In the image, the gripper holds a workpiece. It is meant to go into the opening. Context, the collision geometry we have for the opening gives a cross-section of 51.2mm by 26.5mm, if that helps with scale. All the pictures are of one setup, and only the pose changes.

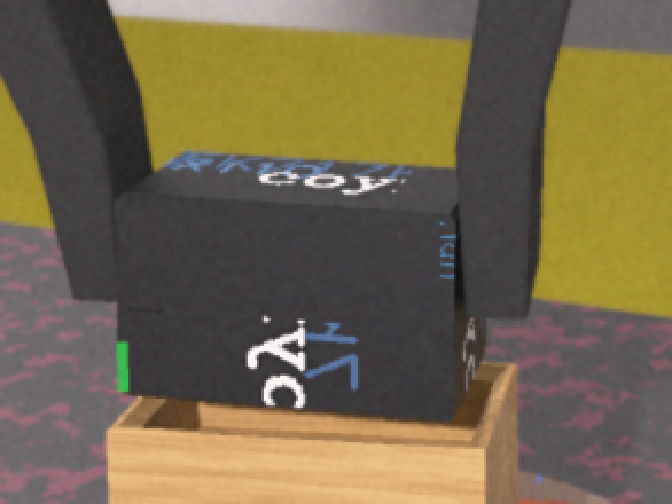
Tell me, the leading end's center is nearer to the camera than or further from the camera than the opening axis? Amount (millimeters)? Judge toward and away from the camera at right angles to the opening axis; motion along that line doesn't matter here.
nearer, 6.0 mm

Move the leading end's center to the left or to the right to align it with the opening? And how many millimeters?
right, 2.0 mm

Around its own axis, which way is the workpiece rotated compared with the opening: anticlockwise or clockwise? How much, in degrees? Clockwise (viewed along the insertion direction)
clockwise, 1.3 degrees

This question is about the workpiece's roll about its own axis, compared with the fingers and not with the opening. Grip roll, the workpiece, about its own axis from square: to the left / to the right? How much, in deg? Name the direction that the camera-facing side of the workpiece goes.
left, 1.3 degrees

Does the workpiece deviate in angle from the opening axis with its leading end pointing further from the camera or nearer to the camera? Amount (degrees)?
further, 0.4 degrees
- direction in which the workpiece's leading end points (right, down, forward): [-0.02, 0.99, 0.13]

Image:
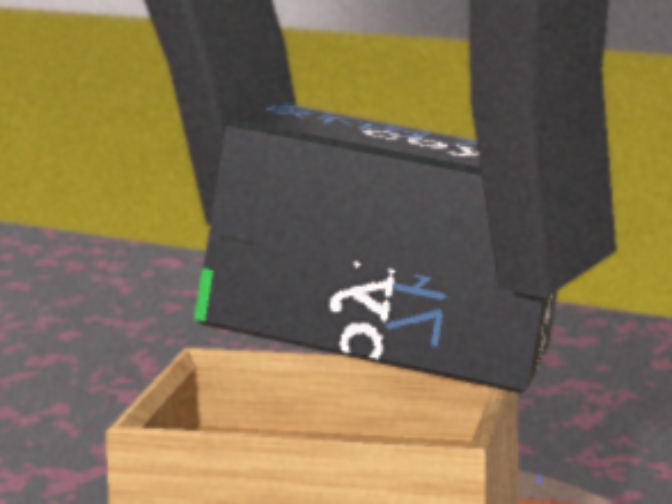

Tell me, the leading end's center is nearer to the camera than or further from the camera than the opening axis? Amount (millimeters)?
nearer, 5.8 mm

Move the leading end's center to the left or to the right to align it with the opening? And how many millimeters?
left, 8.8 mm

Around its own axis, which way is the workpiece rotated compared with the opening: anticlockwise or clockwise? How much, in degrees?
clockwise, 0.5 degrees

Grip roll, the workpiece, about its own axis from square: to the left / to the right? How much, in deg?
right, 32.5 degrees

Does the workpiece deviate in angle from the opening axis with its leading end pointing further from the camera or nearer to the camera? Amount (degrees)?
nearer, 4.2 degrees
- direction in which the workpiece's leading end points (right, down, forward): [-0.17, 0.99, 0.03]

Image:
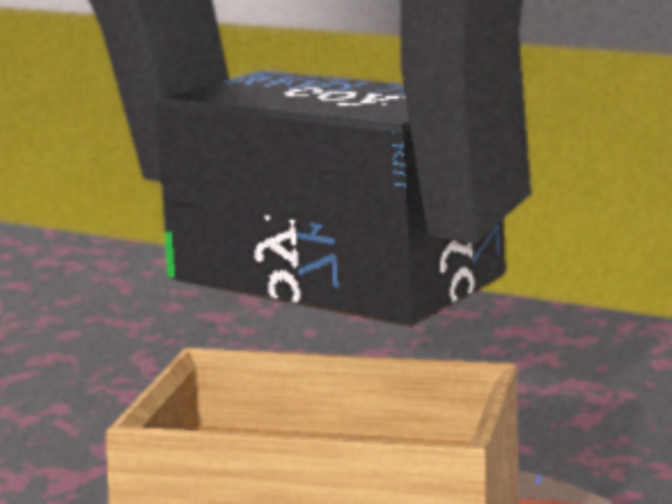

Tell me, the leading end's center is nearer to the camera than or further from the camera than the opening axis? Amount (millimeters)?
further, 11.5 mm

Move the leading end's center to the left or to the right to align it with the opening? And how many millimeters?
left, 2.7 mm

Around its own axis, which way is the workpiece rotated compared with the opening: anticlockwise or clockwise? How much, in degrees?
clockwise, 24.3 degrees

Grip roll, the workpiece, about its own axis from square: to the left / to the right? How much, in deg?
right, 0.3 degrees

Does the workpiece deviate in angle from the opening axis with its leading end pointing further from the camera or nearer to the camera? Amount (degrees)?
nearer, 0.4 degrees
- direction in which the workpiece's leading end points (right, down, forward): [0.04, 0.99, 0.12]

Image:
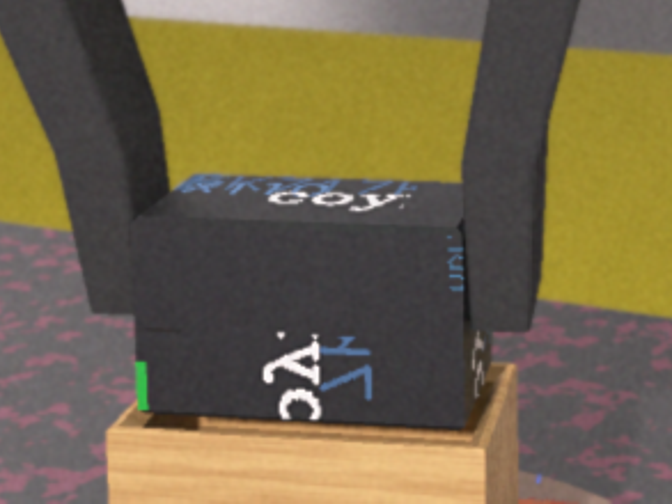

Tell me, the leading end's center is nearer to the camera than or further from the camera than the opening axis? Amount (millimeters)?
0.0 mm

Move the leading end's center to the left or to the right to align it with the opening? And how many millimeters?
0.0 mm

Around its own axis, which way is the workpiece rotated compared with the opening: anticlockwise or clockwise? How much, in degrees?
0.0 degrees

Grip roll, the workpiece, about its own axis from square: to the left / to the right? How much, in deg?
0.0 degrees

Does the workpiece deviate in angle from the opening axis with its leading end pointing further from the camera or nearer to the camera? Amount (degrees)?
0.0 degrees
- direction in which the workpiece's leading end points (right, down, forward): [0.01, 0.99, 0.12]
